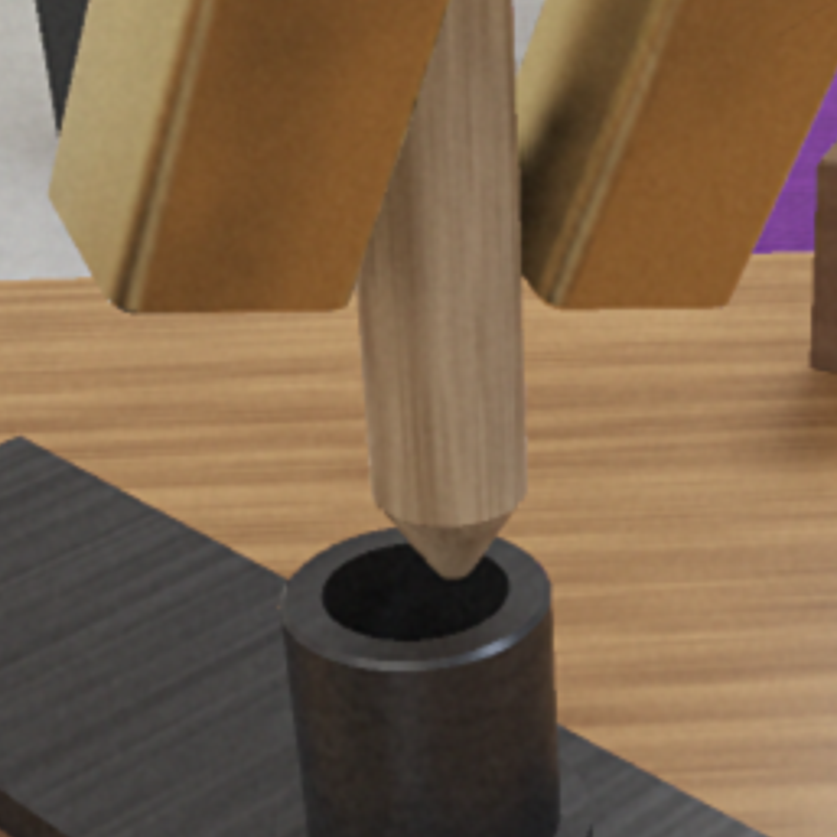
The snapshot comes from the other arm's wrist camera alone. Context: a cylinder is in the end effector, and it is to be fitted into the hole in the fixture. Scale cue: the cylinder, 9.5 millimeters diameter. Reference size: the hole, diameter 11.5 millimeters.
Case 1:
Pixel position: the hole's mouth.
(415, 589)
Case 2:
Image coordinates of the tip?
(454, 570)
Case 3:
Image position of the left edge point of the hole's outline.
(321, 596)
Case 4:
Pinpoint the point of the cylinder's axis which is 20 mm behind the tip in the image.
(438, 264)
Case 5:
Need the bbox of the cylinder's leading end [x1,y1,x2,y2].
[437, 562, 470, 578]
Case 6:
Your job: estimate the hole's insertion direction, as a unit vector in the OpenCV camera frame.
[0.00, 0.81, 0.58]
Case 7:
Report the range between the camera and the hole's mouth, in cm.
13.9 cm
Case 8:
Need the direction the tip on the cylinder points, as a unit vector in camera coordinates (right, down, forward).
[-0.01, 0.83, 0.56]
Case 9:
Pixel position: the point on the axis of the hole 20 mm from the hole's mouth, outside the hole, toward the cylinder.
(390, 285)
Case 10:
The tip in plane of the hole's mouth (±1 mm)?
Yes
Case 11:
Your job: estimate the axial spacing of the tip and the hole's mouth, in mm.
0
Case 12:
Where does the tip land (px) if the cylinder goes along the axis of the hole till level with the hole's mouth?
(454, 572)
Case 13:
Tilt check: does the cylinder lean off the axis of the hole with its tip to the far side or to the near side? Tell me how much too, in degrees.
1° to the near side
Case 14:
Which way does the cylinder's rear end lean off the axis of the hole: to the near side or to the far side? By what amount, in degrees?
1° to the far side
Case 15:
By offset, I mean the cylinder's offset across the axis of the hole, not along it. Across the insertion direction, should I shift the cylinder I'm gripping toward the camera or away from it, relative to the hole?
I should shift it toward the camera.
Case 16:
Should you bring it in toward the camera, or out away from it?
In toward the camera
